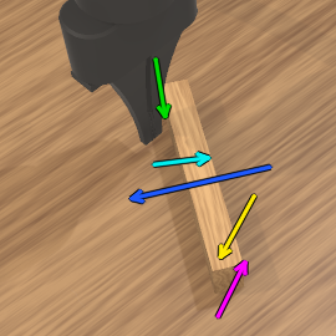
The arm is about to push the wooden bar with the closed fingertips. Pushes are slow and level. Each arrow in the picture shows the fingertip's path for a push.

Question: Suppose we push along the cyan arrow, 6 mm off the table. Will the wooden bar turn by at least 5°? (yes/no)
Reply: yes
